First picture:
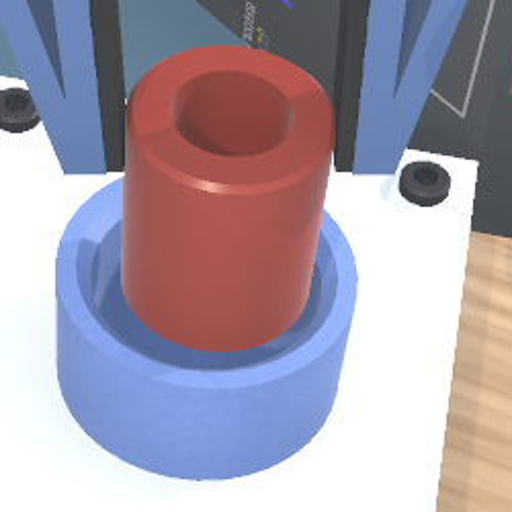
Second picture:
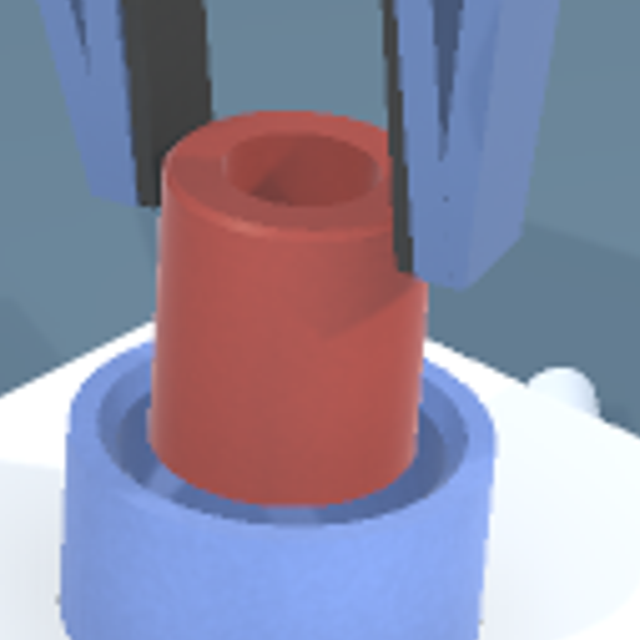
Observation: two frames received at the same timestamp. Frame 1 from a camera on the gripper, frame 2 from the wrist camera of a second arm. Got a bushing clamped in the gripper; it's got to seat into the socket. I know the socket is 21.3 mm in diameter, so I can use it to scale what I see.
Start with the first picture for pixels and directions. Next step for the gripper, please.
It's lined up and straight, so push it straight in.
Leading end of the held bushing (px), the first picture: (215, 278)
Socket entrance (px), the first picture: (207, 269)
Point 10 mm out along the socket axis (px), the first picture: (215, 189)
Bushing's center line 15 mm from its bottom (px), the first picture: (227, 154)
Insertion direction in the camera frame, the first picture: [-0.08, 0.52, 0.85]
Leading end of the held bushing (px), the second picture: (282, 437)
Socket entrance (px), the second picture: (283, 428)
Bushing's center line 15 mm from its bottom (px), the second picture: (296, 232)
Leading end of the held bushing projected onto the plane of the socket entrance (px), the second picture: (282, 439)
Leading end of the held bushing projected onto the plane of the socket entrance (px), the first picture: (215, 280)

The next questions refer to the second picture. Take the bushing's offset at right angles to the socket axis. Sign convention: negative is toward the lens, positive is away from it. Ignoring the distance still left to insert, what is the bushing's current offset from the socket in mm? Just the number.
-1

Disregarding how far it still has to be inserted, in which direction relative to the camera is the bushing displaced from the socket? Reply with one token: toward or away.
toward
